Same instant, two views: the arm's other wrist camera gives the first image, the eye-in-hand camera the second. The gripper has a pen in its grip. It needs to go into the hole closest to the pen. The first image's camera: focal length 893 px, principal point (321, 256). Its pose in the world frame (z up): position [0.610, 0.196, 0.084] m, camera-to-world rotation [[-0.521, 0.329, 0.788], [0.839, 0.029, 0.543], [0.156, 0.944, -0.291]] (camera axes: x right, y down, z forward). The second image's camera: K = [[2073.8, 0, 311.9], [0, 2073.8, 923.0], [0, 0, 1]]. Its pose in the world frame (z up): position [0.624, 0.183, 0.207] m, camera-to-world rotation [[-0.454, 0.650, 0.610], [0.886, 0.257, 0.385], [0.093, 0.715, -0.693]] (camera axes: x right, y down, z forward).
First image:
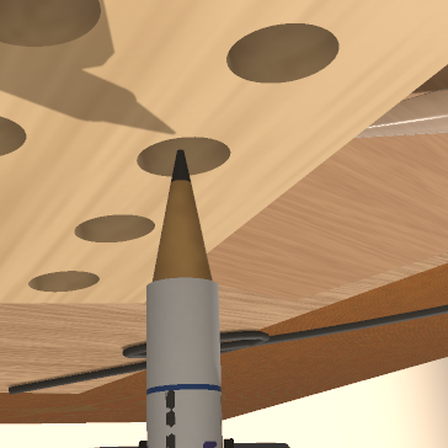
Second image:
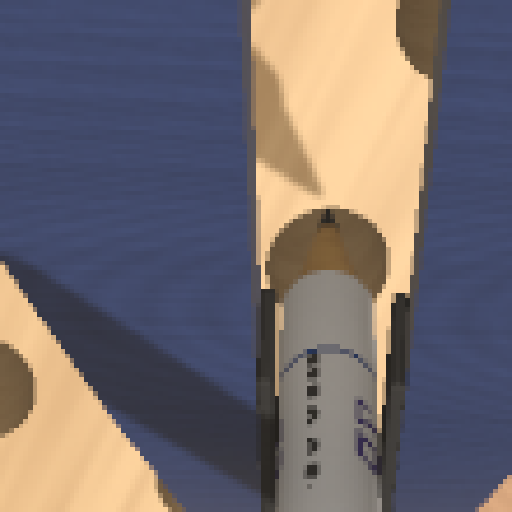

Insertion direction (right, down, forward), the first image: [-0.16, -0.94, 0.29]
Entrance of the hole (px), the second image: (327, 266)
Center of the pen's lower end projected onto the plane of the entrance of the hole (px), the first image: (178, 136)

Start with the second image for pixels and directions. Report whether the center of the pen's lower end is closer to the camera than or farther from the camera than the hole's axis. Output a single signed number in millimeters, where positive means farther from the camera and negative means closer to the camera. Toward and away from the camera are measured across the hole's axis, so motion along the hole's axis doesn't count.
-5.7

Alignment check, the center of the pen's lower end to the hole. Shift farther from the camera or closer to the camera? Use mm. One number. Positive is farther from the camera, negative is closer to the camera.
5.7
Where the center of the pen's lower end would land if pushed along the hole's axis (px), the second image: (325, 204)
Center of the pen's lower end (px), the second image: (327, 213)
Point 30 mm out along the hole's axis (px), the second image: (366, 458)
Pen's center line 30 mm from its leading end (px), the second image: (328, 419)
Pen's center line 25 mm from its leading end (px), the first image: (184, 377)
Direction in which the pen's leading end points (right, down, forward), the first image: [-0.06, -0.96, 0.27]
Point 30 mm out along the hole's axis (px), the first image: (215, 413)
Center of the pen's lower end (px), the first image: (180, 150)

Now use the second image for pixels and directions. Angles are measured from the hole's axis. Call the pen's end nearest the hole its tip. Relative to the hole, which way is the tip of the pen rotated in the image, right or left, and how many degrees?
Right, 6 degrees

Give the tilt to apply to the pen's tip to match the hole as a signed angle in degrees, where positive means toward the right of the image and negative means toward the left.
-6°
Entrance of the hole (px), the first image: (184, 157)
